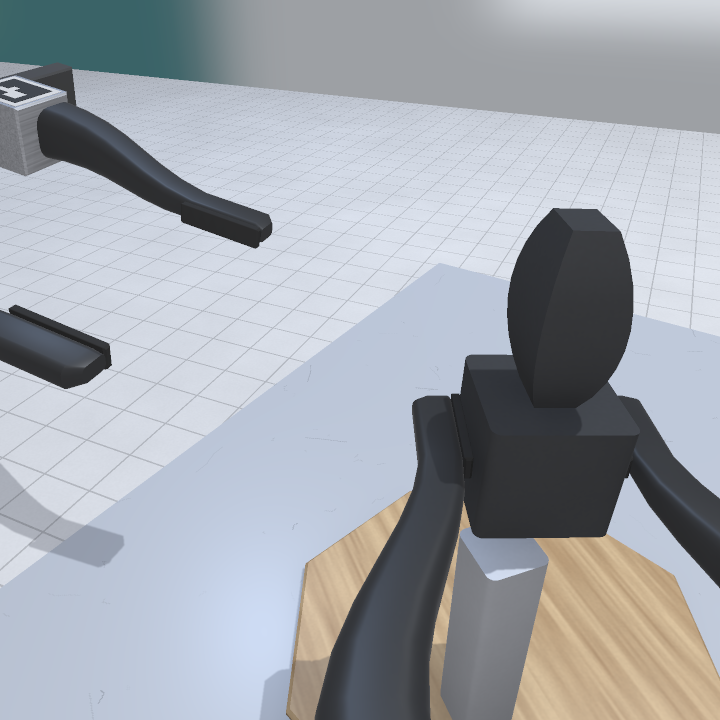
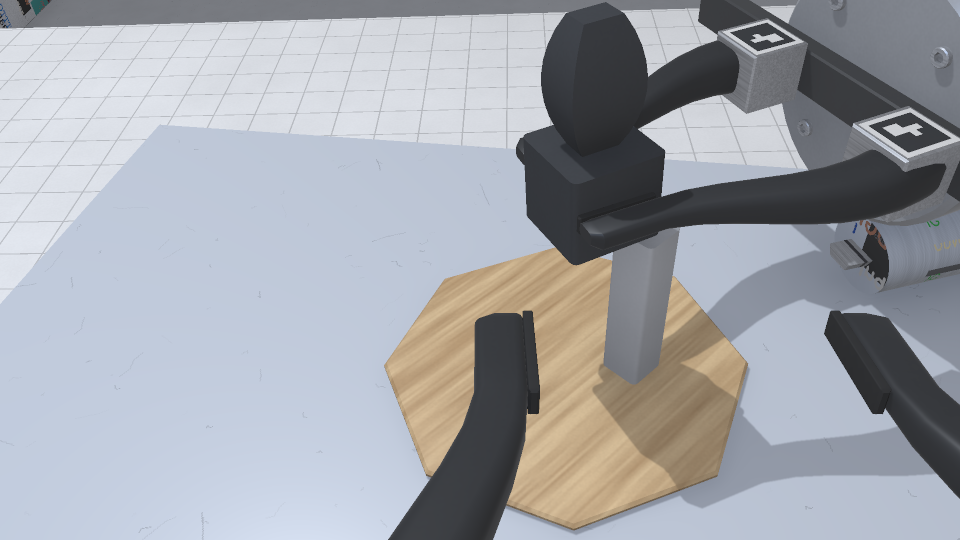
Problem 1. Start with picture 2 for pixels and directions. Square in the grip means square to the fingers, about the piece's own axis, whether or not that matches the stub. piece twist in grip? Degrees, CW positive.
-3.1°
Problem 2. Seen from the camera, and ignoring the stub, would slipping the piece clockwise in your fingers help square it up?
Yes
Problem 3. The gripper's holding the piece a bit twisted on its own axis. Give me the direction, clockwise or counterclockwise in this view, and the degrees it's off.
Counterclockwise, 3.1°
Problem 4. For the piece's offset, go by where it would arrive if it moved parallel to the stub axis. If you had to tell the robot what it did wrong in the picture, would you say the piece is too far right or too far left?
I'd say it's too far left.
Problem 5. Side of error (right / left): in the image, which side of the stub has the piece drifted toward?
Left
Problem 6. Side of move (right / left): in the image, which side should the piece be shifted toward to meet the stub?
Right
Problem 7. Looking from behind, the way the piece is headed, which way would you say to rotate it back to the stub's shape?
Counterclockwise.
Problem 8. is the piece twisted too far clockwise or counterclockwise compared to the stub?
clockwise
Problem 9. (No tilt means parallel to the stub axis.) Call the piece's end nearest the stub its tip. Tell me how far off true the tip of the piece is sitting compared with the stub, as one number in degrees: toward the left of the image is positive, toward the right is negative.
-1.9°
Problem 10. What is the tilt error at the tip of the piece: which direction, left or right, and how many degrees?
Right, 1.9°
